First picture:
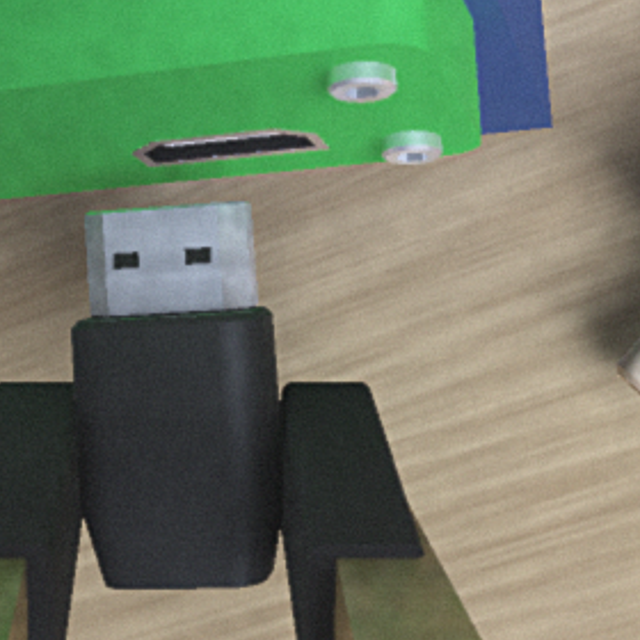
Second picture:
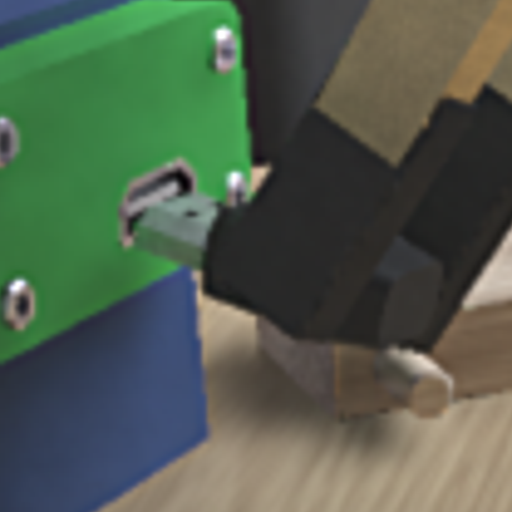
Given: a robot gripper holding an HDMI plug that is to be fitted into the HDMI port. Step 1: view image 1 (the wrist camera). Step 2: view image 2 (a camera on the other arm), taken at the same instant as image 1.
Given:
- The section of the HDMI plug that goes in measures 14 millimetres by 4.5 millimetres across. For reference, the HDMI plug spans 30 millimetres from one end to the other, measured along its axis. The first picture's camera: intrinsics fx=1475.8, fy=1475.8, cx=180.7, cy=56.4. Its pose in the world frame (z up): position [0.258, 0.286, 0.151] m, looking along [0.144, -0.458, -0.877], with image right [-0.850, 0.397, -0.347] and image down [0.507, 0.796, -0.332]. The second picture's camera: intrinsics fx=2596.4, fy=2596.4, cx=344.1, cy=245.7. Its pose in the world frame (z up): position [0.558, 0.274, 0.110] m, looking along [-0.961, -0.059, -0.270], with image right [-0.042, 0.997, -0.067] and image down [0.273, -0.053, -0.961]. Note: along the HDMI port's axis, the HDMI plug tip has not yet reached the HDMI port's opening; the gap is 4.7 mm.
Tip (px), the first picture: (164, 206)
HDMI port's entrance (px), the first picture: (225, 146)
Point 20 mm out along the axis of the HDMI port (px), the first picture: (227, 386)
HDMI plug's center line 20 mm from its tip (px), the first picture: (181, 447)
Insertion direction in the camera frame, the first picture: [0.00, -0.94, 0.35]
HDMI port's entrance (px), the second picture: (158, 199)
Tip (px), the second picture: (168, 217)
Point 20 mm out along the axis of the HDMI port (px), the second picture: (314, 210)
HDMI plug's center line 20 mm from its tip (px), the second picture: (325, 274)
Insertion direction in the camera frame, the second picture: [-0.88, -0.07, 0.46]
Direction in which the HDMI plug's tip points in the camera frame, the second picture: [-0.86, -0.31, 0.39]
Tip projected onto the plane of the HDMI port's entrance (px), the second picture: (132, 214)
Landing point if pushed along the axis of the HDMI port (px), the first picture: (165, 153)
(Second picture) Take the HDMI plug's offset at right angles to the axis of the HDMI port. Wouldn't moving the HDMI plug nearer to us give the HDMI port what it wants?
No
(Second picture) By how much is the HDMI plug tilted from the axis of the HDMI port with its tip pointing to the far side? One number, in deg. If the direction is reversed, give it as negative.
-4
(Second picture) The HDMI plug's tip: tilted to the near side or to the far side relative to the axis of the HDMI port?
Near side
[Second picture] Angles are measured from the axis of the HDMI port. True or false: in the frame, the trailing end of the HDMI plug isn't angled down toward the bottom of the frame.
False
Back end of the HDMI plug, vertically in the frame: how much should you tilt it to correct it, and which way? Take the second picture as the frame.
14°, up
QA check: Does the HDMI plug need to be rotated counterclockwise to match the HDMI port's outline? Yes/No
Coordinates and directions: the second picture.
Yes
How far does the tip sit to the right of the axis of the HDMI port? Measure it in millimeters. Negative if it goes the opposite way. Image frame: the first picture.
-5.1
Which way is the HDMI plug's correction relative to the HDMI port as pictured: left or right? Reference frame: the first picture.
Right
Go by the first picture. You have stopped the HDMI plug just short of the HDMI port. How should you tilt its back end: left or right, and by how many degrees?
Left, 4°
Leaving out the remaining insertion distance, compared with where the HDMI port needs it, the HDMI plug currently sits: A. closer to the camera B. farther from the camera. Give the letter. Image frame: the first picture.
B
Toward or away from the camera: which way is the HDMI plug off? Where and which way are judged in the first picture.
Away from the camera
